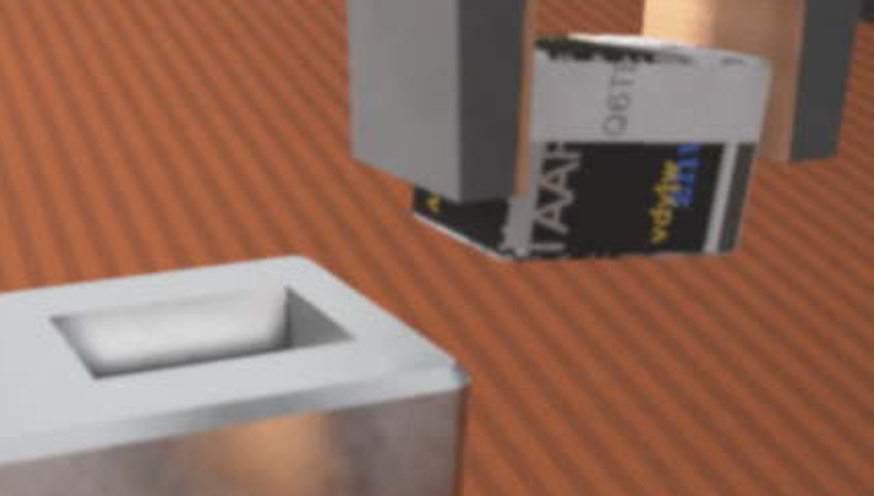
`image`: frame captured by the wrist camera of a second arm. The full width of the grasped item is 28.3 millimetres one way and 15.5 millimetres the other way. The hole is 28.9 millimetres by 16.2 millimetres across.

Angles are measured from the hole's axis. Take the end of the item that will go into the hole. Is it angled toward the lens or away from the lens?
Toward the lens

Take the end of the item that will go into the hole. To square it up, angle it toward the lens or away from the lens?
Away from the lens

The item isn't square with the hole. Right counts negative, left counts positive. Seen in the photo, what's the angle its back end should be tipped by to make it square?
4.6°

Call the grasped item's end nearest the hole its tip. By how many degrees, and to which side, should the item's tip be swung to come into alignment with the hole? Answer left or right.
4.6 degrees, right

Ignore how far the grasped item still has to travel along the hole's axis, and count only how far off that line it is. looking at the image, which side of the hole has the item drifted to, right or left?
right

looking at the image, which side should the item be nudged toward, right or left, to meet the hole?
left

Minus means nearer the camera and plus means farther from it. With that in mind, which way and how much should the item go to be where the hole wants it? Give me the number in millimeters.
-14 mm

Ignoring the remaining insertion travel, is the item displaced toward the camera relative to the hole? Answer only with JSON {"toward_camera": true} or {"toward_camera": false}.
{"toward_camera": false}
